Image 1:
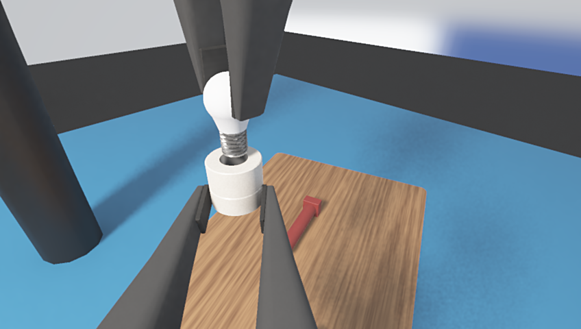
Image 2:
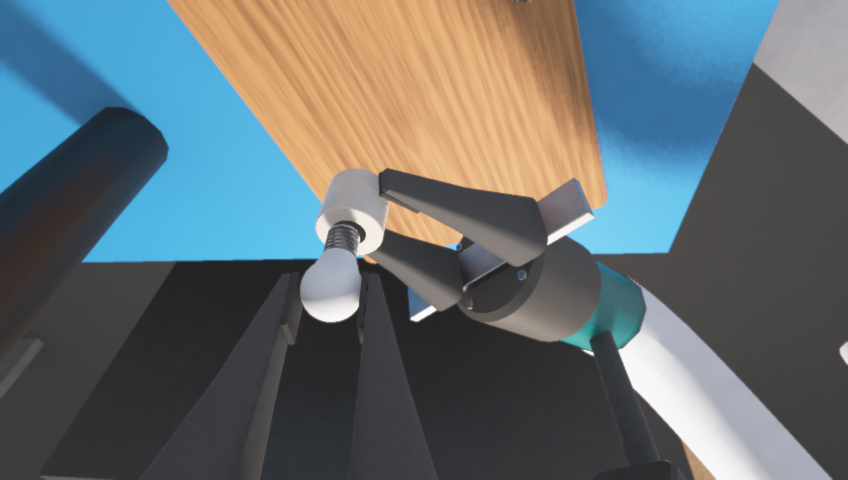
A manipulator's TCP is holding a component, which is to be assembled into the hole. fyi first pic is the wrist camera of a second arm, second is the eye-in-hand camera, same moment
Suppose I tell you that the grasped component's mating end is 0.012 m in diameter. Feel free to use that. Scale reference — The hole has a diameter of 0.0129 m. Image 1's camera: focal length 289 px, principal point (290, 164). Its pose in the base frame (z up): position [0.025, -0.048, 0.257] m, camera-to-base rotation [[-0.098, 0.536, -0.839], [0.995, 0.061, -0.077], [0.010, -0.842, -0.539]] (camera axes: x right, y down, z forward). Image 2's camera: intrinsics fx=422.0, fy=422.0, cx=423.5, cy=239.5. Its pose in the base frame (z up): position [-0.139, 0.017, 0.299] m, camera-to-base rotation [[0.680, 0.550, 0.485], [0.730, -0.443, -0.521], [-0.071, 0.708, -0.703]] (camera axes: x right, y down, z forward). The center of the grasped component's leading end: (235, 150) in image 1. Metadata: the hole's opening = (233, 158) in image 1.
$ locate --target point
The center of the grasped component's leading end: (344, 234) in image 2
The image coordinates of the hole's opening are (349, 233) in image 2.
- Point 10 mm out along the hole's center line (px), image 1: (231, 138)
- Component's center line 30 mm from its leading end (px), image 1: (228, 86)
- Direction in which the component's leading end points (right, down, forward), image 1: [-0.02, 0.81, 0.58]
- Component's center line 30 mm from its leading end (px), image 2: (329, 302)
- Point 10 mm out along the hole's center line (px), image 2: (343, 252)
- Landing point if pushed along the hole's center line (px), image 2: (345, 229)
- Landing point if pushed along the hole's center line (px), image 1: (235, 155)

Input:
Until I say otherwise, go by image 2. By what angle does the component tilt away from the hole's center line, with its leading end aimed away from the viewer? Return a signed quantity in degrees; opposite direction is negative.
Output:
0

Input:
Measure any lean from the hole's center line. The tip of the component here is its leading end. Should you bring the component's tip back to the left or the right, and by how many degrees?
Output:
The right, 3°

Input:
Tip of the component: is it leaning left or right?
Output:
Left.

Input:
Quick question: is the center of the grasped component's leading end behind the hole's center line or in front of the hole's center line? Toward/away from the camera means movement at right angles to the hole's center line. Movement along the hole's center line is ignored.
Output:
In front

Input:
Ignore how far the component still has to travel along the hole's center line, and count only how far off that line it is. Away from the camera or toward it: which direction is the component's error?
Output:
Toward the camera.

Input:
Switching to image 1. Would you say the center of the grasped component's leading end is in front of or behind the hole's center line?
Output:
Behind
